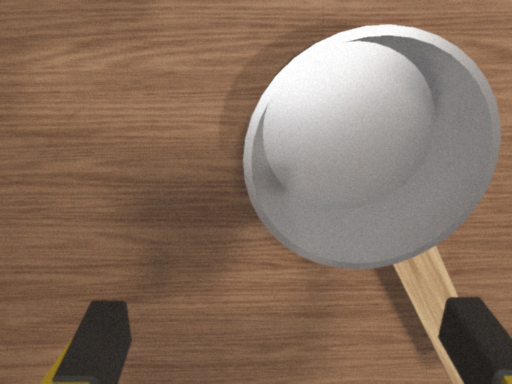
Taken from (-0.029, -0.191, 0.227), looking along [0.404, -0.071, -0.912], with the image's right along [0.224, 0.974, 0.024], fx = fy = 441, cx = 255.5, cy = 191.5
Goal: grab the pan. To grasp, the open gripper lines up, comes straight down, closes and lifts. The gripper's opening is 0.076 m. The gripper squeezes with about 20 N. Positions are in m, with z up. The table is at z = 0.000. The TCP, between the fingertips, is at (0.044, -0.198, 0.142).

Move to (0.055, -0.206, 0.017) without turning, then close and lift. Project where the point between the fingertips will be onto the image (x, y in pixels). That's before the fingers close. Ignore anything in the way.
(255, 175)

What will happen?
It swings in the fingers, since they grip too far from its center of mass.
